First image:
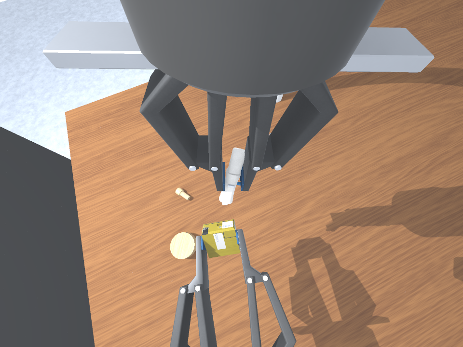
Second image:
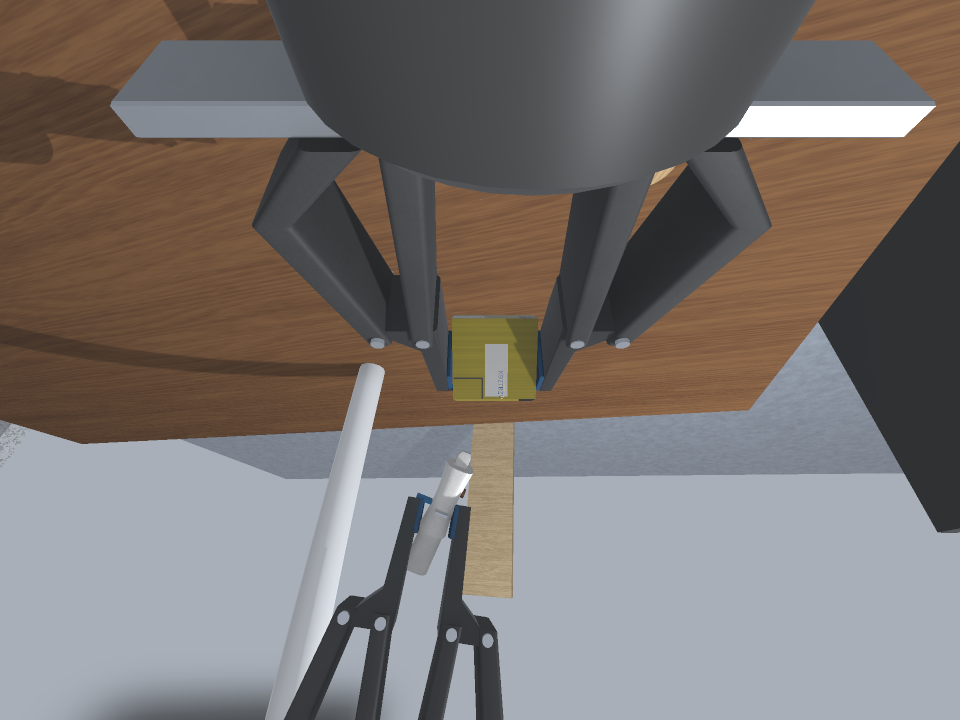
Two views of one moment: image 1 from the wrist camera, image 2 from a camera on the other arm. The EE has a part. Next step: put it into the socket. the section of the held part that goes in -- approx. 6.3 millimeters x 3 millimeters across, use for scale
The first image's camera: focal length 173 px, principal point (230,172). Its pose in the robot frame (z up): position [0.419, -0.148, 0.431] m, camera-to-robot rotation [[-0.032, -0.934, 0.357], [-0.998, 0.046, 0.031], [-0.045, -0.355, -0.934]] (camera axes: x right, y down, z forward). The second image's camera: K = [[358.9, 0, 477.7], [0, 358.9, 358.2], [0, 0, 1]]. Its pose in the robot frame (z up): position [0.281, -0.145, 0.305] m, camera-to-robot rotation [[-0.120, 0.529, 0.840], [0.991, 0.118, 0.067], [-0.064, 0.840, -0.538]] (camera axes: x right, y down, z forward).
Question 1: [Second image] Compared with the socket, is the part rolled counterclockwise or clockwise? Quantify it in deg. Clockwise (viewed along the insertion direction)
Hard to tell from this view: probably between 32° clockwise and 5° counterclockwise. I'd look again from closer, or from another side.

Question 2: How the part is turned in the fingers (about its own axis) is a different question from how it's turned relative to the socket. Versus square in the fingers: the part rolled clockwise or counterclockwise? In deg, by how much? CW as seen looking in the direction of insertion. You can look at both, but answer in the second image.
Can't tell exactly from this view: probably between 12° clockwise and 24° counterclockwise. I'd look again from closer, or from another side.

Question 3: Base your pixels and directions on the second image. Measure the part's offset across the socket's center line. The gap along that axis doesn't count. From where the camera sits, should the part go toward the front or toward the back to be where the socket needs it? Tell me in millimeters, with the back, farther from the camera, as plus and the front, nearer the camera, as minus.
+4 mm

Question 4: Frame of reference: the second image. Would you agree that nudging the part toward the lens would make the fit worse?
Yes

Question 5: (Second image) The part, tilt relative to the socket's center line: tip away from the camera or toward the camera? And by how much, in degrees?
Away, 8°

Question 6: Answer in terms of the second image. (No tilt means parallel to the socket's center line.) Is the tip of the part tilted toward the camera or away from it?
away

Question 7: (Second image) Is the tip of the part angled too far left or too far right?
Too far right

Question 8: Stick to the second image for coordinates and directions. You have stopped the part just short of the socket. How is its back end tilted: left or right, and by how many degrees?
Left, 23°
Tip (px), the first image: (224,204)
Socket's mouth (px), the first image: (219,224)
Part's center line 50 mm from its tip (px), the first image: (236,163)
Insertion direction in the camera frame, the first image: [0.18, 0.89, 0.41]
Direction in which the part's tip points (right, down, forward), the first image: [-0.23, 0.83, 0.51]
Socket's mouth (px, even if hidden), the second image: (489,394)
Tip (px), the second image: (466,452)
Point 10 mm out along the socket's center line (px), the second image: (489,414)
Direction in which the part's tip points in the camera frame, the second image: [0.40, -0.92, -0.06]
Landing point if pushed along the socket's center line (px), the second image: (465,397)
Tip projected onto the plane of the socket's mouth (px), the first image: (229,224)

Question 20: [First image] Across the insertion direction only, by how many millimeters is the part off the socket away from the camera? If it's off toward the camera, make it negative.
-6 mm

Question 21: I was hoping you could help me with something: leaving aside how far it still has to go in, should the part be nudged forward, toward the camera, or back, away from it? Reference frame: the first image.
back

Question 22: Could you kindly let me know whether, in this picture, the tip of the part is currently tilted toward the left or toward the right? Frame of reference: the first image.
The tip is tilted toward the left.

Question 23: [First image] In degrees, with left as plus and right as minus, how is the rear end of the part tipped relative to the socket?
-22°
